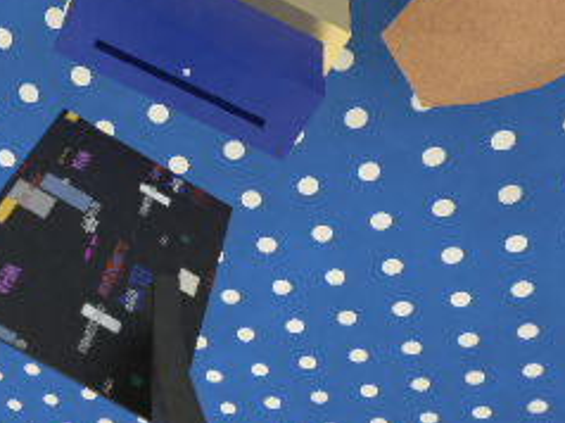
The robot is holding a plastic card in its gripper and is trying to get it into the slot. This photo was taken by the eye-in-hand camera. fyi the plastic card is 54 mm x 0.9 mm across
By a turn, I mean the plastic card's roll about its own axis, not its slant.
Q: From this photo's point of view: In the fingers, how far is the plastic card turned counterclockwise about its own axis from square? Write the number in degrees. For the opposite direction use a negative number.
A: -27
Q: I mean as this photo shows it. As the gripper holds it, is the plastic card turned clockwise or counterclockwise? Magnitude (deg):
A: Clockwise, 27°
